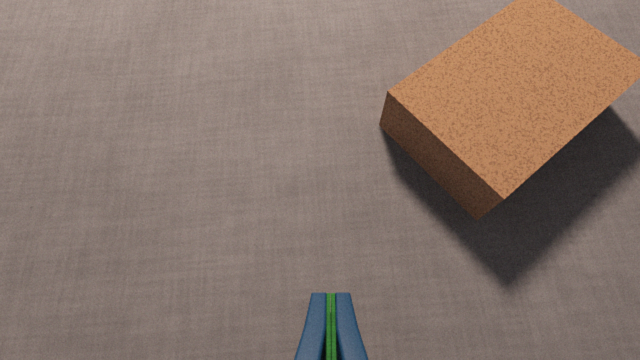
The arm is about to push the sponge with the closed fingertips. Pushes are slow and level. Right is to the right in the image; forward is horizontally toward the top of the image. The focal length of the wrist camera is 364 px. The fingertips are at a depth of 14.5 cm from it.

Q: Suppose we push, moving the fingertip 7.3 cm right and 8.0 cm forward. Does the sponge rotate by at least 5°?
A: No
